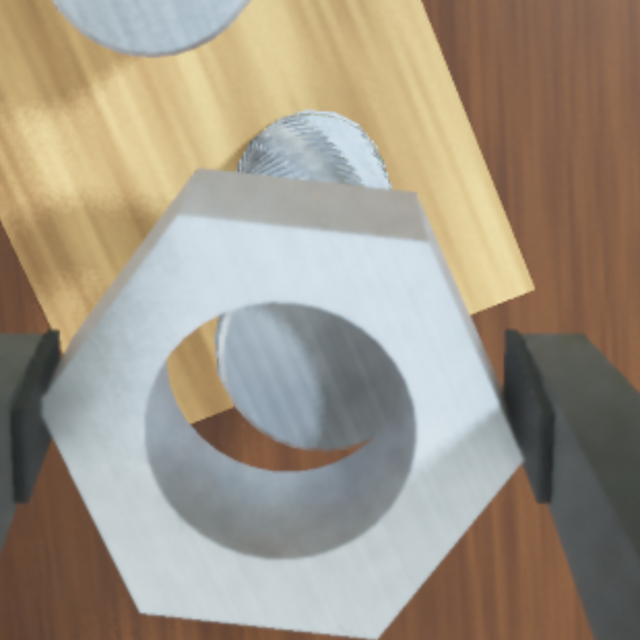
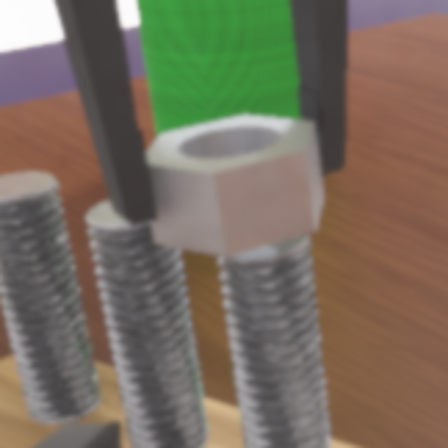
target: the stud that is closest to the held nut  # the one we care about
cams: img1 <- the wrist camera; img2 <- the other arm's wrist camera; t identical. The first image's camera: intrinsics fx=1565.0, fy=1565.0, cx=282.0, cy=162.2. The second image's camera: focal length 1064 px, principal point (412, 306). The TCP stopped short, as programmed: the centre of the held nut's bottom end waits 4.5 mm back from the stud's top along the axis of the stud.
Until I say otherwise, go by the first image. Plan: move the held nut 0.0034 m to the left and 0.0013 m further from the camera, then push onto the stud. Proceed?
Not yet. That move goes the wrong way. Move the held nut 0.0034 m to the right and 0.0013 m further from the camera. Then push it straight on.
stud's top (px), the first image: (325, 354)
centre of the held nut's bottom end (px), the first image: (286, 359)
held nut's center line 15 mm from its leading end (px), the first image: (280, 423)
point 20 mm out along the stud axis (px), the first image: (332, 443)
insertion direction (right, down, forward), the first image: [0.00, -0.22, 0.97]
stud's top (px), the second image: (263, 238)
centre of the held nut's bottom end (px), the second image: (242, 221)
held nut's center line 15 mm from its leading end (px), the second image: (231, 151)
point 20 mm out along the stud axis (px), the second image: (252, 146)
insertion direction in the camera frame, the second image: [0.05, 0.89, 0.44]
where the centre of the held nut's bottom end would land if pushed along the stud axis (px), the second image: (245, 241)
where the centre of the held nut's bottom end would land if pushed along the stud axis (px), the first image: (286, 341)
